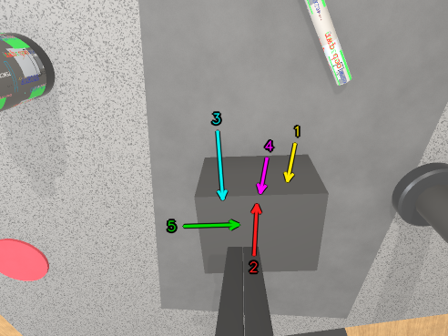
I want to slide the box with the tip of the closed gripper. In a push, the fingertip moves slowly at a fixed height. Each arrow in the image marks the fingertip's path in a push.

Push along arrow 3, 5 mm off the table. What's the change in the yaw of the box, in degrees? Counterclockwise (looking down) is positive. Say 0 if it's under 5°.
30
